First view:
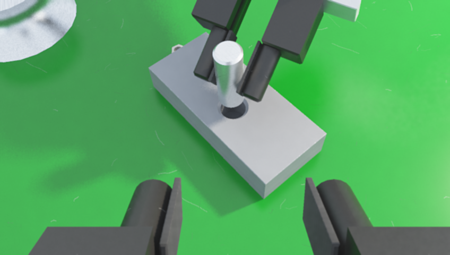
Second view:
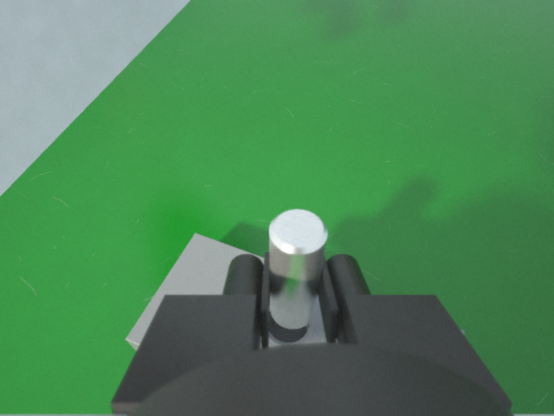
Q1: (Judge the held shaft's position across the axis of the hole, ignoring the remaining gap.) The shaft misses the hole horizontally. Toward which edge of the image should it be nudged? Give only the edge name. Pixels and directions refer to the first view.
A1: right

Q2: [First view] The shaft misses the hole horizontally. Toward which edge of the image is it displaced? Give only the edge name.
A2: left

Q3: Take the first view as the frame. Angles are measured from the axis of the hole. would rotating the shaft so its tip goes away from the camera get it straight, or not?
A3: no
